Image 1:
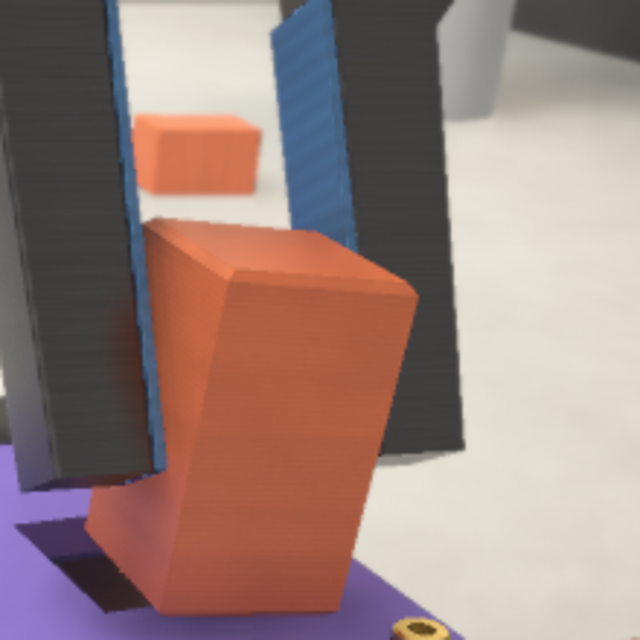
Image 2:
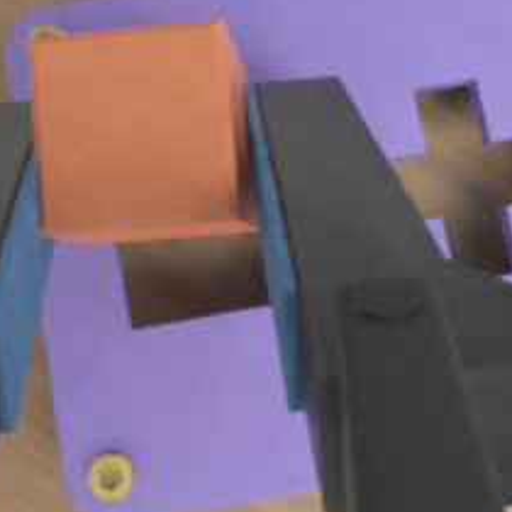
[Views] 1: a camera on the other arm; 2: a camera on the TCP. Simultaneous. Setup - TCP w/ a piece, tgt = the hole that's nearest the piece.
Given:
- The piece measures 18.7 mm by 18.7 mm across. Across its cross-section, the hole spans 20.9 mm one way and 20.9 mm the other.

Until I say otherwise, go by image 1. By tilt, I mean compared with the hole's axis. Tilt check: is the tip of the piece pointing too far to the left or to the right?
left
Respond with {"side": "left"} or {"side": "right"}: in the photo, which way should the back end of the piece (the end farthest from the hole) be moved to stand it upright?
{"side": "left"}
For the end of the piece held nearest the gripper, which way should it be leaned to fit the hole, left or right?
left
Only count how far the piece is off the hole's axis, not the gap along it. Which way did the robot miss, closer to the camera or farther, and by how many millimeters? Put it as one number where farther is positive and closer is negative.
-6 mm
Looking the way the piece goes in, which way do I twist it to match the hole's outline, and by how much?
Counterclockwise, 6°
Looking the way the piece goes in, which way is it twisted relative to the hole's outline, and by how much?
Clockwise, 6°
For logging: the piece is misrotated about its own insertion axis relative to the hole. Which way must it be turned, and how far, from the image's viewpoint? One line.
counterclockwise 6 degrees
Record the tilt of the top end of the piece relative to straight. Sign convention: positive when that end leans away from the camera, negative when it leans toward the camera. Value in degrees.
3°
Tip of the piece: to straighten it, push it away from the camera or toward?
Away
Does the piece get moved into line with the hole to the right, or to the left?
left
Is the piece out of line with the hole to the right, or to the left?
right
